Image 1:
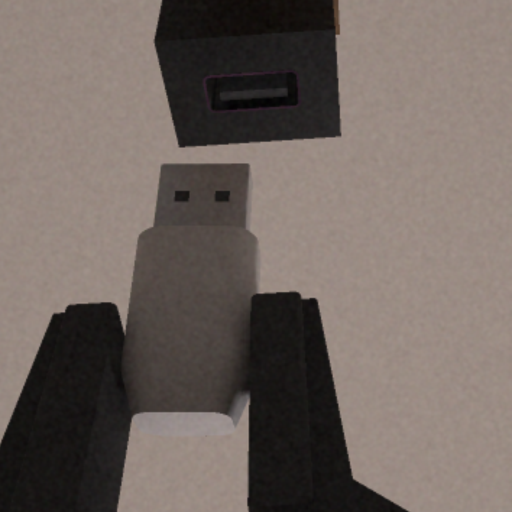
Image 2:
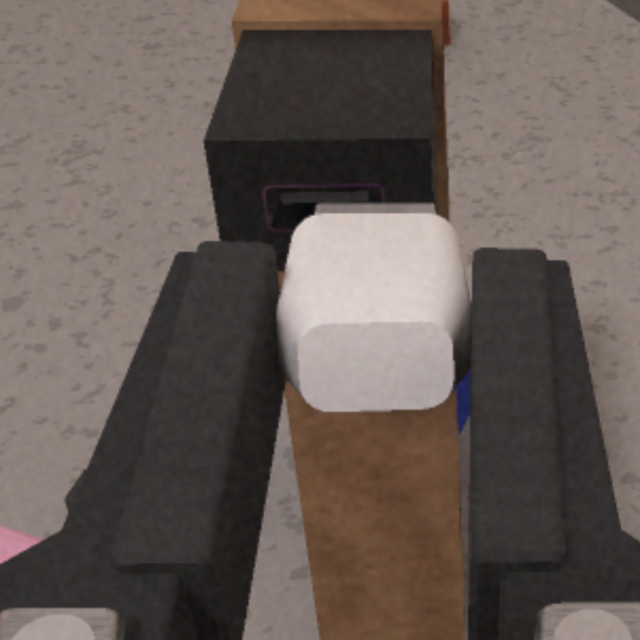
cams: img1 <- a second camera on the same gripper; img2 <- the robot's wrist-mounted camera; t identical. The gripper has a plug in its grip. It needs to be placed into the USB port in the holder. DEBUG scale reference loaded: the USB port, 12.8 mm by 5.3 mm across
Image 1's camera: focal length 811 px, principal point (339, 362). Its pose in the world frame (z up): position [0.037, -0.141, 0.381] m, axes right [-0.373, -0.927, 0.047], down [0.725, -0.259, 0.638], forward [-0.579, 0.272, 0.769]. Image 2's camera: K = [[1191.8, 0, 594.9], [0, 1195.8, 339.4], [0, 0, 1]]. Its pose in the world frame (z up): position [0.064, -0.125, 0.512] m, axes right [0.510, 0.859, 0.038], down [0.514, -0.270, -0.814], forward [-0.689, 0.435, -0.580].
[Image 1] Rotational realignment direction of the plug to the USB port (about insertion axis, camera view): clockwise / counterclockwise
counterclockwise
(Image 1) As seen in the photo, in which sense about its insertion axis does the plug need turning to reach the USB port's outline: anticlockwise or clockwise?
anticlockwise
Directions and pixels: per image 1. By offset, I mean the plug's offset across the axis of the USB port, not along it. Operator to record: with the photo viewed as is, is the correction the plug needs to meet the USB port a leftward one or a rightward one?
Rightward
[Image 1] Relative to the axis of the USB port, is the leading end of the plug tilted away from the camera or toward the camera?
Toward
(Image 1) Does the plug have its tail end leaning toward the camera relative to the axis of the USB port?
No
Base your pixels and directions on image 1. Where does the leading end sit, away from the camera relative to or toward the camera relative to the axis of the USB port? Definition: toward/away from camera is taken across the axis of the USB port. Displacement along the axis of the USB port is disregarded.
Away
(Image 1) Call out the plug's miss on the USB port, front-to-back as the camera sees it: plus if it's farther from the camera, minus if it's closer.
+6 mm
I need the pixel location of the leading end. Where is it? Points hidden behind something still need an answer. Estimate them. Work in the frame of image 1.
(207, 173)
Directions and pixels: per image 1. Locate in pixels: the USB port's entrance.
(252, 91)
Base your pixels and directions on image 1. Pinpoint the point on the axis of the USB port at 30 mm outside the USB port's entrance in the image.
(246, 232)
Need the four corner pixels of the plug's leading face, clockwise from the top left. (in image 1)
(160, 162), (250, 162), (253, 183), (167, 184)
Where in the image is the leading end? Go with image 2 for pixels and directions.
(376, 224)
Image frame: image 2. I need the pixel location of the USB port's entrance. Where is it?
(325, 207)
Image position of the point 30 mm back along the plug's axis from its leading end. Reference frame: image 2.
(376, 332)
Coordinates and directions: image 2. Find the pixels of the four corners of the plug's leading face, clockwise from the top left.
(315, 203), (434, 202), (434, 244), (317, 245)
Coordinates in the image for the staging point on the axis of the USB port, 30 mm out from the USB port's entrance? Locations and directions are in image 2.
(300, 366)
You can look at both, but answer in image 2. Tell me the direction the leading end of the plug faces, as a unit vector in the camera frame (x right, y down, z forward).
[-0.17, -0.38, 0.91]
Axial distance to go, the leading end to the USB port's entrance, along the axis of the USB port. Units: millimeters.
12 mm
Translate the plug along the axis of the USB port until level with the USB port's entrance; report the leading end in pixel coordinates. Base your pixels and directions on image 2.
(380, 170)
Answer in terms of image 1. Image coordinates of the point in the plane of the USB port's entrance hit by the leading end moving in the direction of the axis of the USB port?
(212, 122)
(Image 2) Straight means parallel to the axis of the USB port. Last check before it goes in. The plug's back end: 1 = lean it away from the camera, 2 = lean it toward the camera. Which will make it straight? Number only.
1
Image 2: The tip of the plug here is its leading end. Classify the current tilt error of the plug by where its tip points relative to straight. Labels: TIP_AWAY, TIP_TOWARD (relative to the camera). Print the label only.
TIP_AWAY
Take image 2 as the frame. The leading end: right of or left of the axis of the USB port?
Right
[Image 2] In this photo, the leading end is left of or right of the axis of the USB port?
Right
